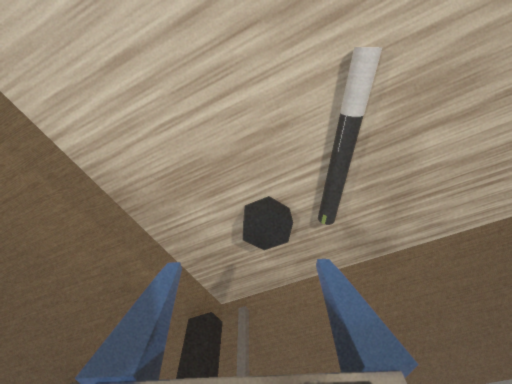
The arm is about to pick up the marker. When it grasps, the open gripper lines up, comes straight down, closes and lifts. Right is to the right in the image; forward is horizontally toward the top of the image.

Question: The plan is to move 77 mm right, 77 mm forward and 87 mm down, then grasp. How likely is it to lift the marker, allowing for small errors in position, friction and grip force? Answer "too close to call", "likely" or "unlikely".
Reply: likely

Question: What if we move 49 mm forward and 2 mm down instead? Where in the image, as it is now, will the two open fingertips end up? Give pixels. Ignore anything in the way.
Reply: (160, 183) and (332, 181)

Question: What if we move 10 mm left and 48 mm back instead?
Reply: (179, 314) and (289, 310)
